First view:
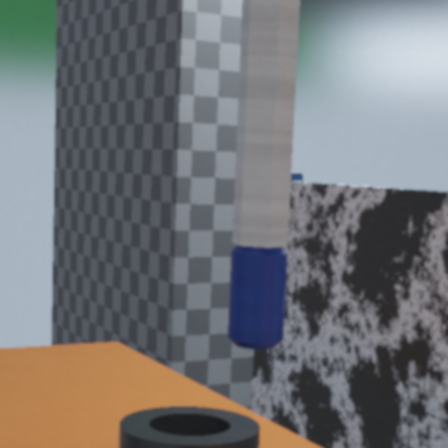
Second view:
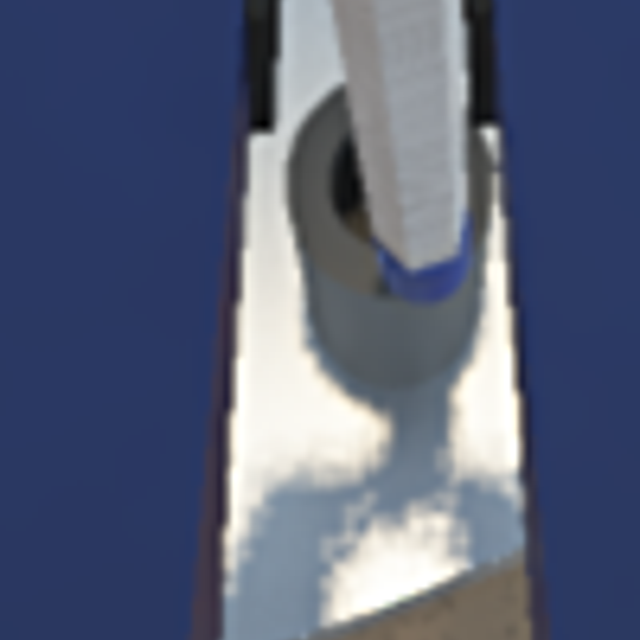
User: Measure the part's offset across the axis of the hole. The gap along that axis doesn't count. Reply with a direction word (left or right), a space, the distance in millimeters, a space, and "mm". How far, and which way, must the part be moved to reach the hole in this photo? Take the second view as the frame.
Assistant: left 3.0 mm

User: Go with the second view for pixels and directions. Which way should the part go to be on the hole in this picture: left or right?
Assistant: left

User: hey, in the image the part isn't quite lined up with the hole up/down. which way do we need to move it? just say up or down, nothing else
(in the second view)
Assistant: up

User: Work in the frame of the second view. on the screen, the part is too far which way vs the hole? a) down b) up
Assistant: a
